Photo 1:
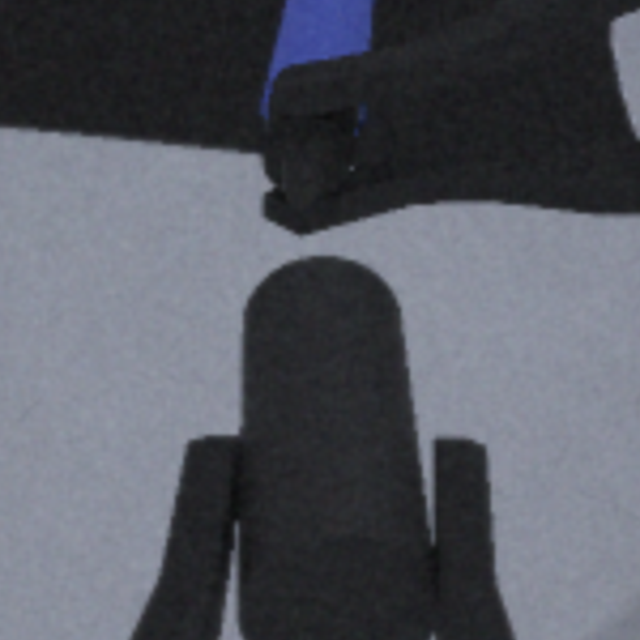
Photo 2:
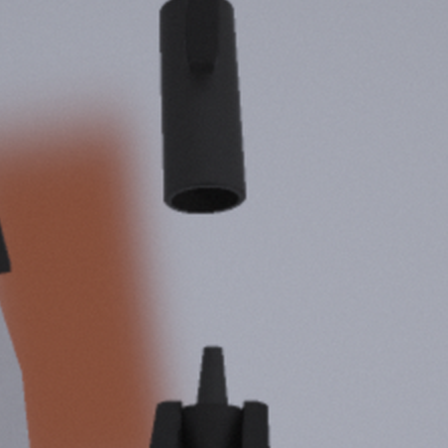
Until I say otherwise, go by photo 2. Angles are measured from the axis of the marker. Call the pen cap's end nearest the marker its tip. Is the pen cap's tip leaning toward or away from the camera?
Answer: It's leaning away from the camera.
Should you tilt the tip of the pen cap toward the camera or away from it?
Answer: toward
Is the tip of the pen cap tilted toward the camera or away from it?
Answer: away
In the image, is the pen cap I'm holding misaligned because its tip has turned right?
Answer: Yes
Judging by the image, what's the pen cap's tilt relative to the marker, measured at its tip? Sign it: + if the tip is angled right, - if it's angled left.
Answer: 4°
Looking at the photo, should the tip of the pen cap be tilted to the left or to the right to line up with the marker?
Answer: To the left.
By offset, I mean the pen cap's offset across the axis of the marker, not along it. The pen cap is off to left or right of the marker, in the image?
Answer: Left
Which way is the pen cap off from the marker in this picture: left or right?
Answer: left
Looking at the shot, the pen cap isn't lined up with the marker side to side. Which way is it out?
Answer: Left
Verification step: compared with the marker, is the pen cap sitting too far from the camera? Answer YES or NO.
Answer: NO
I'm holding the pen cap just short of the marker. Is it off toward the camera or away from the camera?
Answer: It's off toward the camera.
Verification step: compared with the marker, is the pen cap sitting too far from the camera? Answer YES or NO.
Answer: NO
